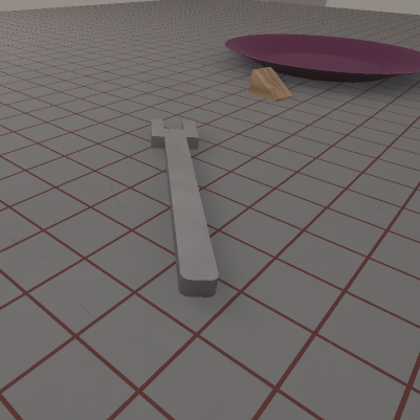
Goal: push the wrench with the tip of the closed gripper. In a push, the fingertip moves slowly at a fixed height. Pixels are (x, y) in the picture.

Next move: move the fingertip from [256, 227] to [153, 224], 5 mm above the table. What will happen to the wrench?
It slides, and turns clockwise by about 20° (seen from above).
